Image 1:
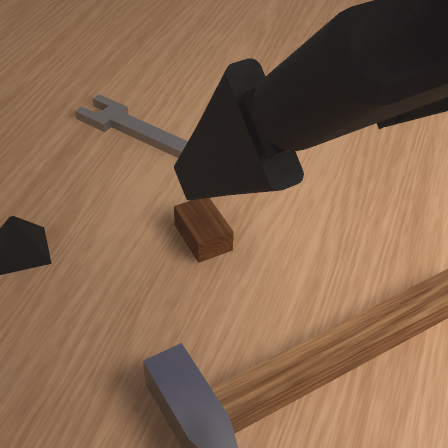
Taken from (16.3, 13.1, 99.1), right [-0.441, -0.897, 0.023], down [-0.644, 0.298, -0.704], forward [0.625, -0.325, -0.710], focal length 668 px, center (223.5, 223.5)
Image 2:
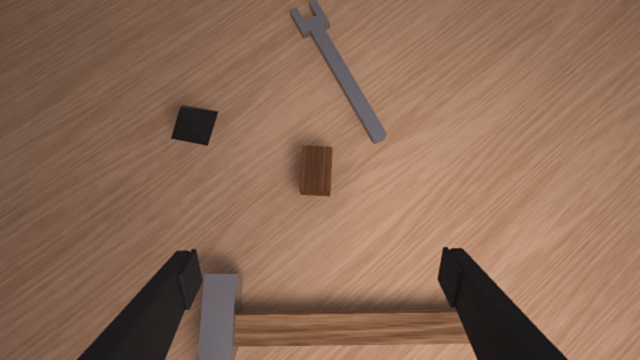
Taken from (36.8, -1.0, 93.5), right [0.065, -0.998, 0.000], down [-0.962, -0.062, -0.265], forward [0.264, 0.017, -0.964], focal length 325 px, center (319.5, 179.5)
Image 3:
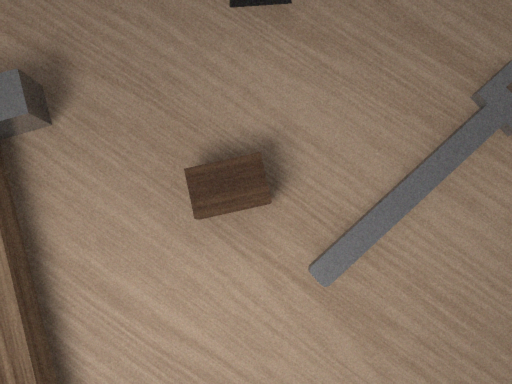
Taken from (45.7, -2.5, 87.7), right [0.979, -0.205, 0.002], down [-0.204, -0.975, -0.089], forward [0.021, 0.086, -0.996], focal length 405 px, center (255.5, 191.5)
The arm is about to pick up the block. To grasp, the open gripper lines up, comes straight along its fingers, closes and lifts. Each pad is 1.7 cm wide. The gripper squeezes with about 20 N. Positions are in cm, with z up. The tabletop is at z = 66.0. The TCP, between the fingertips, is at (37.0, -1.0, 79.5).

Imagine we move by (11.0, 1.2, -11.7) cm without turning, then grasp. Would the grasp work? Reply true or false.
false

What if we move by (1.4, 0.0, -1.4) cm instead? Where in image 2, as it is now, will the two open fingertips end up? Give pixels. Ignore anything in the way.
(215, 235) and (428, 233)

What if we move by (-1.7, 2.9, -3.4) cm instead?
(161, 295) and (358, 294)
